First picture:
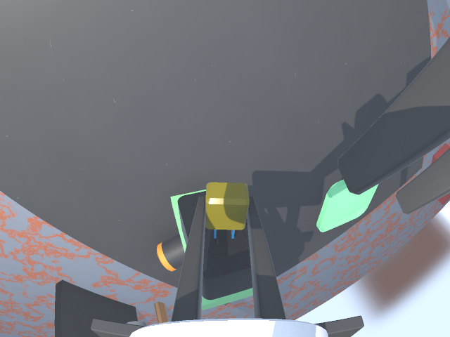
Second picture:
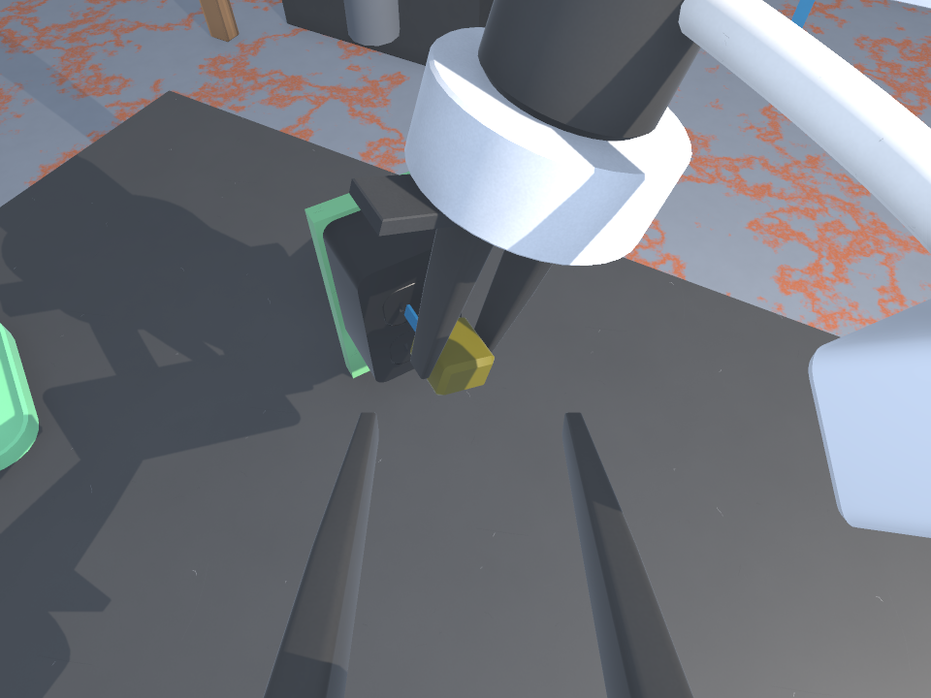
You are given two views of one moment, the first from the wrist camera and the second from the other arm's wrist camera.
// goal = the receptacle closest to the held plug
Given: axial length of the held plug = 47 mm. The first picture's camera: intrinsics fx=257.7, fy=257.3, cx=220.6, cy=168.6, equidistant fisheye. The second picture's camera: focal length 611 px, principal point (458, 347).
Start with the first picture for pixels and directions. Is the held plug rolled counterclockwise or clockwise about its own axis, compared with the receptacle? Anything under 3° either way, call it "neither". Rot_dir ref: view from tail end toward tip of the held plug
clockwise
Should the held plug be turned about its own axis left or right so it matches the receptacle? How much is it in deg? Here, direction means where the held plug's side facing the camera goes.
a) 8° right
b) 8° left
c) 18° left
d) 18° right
d
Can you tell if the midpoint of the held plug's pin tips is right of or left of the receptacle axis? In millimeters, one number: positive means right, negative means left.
-0.8
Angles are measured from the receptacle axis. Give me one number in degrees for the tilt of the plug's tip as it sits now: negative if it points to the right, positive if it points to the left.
+2°
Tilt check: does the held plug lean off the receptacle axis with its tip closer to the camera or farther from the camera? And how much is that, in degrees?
2° farther
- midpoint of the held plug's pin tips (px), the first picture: (223, 235)
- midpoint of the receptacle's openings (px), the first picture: (224, 238)
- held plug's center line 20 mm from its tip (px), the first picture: (225, 218)
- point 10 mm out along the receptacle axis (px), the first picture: (225, 230)
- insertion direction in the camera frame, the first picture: [-0.01, 0.78, 0.62]
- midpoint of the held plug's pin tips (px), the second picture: (418, 307)
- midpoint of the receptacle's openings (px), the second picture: (413, 301)
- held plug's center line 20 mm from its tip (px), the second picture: (438, 336)
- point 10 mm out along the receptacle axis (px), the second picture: (423, 316)
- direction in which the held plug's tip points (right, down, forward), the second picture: [-0.49, -0.69, 0.54]
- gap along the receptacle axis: 3.7 mm
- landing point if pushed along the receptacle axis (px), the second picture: (414, 301)
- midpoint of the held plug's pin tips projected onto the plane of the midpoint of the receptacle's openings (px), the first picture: (223, 238)
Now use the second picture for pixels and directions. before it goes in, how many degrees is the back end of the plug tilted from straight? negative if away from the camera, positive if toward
+2°
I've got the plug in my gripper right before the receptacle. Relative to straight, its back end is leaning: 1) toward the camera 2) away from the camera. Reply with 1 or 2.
1
